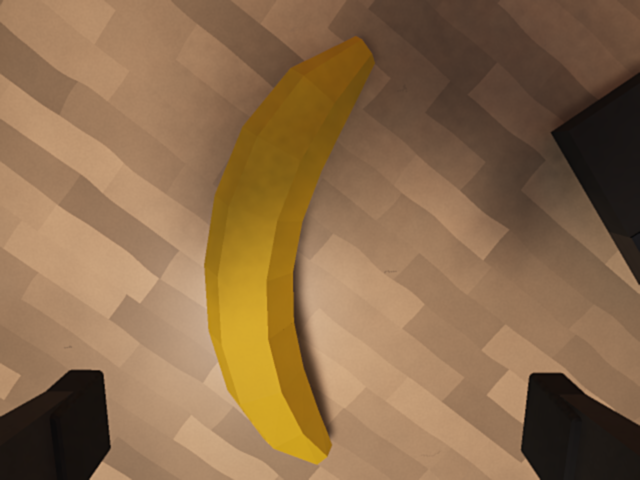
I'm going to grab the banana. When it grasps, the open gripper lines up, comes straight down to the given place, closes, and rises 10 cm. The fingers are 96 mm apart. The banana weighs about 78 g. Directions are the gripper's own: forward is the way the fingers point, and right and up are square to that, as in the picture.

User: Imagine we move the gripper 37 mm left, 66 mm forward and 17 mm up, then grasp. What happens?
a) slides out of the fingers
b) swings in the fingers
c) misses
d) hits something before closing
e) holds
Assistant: e

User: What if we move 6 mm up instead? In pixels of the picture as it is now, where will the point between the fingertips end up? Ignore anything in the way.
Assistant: (316, 388)

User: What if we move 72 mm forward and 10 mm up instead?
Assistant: (317, 279)

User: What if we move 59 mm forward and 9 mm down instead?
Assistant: (317, 338)

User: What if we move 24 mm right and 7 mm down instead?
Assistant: (418, 437)

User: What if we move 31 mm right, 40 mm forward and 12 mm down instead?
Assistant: (411, 374)

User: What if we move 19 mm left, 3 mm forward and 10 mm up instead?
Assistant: (235, 366)
